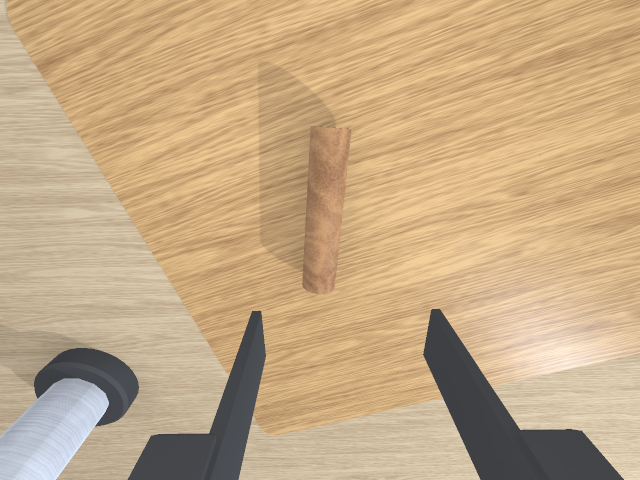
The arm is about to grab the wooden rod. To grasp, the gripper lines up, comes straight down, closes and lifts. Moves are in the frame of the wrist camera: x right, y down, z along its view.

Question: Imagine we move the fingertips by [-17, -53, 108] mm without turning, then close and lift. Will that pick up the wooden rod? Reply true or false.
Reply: true
